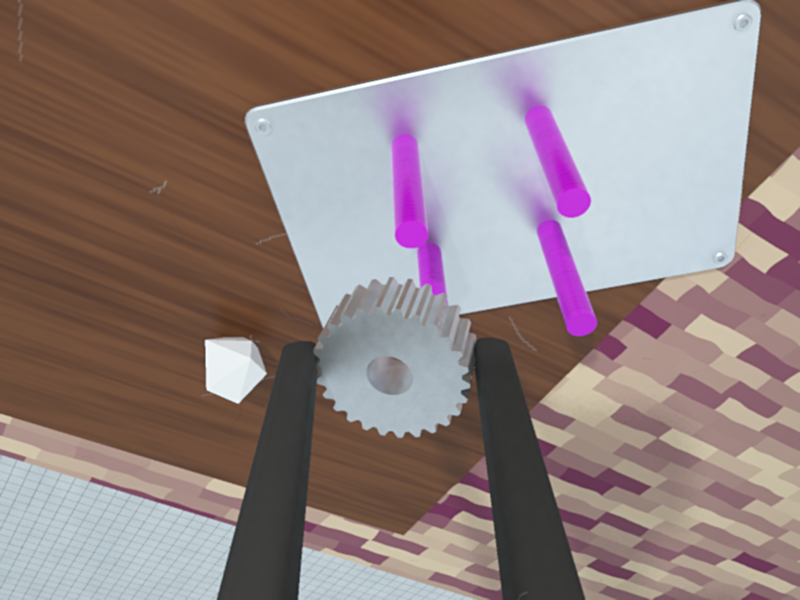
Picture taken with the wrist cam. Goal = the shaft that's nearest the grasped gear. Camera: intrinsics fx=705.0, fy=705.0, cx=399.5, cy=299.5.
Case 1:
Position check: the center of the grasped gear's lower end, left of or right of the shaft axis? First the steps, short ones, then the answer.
Leading end at [402, 343], shaft at [411, 235]
Gap along the axis ≈ 39.6 mm
Pushed straight on, it lands at [396, 236]
Its miss has a component of 14.5 px left
Scale that way ≈ 3.96 px/mm
Offset = 14.5 / 3.96 = 3.7 mm
Final answer: left
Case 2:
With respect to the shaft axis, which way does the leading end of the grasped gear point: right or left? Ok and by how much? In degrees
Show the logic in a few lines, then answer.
Leading end at [402, 343]
10 mm back along its center line: [391, 371]
If it were straight, that would be at [403, 377]
The difference has a component of 12.0 px left
At about 5.06 px/mm, that's 12.0 / 5.06 = 2.4 mm
Its rear end leans asin(2.4 / 10) = 14° that way, so its leading end points right
Final answer: right, 14°
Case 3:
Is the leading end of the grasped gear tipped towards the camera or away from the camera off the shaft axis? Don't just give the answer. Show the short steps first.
Leading end at [402, 343]
10 mm back along its center line: [391, 371]
If it were straight, that would be at [403, 377]
The difference has a component of 5.2 px towards the camera
At about 3.57 px/mm, that's 5.2 / 3.57 = 1.5 mm
Its rear end leans asin(1.5 / 10) = 9° that way, so its leading end points away from the camera
Final answer: away
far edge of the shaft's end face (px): [412, 248]
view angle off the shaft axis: 34°
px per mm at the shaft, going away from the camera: 3.3
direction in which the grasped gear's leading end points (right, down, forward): [0.21, -0.51, 0.83]
